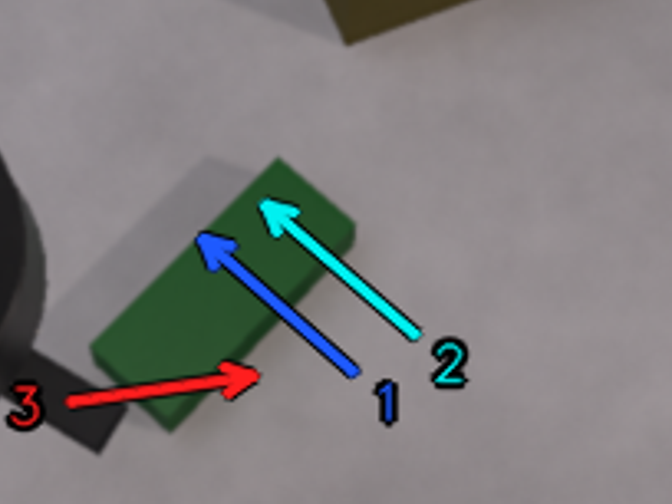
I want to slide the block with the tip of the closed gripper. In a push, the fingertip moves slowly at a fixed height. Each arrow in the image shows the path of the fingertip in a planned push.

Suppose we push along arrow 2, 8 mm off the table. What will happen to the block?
It slides, and turns counterclockwise by about 35° (seen from above).
